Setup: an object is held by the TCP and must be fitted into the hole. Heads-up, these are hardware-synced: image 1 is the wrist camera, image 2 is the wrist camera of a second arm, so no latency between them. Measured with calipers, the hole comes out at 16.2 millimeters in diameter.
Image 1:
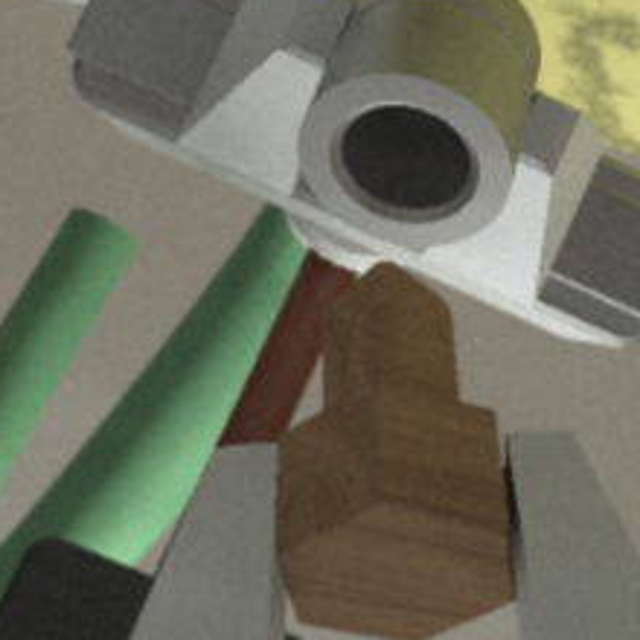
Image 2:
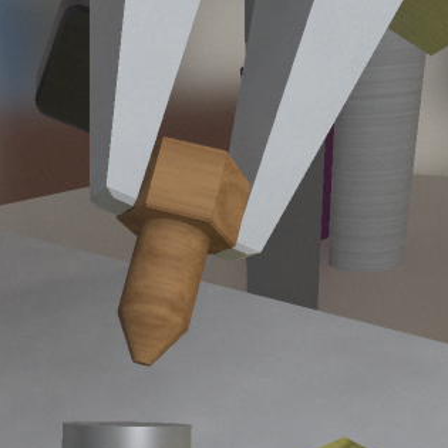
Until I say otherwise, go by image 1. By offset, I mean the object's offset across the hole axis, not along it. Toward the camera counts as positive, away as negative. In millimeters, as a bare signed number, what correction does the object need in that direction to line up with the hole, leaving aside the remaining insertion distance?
6
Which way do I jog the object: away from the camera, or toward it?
toward
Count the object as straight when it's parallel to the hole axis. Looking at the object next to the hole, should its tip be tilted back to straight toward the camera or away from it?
Its tip should be tilted back toward the camera.
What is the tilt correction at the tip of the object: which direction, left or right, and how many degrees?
Right, 14.1°
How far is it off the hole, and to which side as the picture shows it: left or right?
2 mm to the right
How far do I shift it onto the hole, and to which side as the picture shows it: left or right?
2 mm to the left
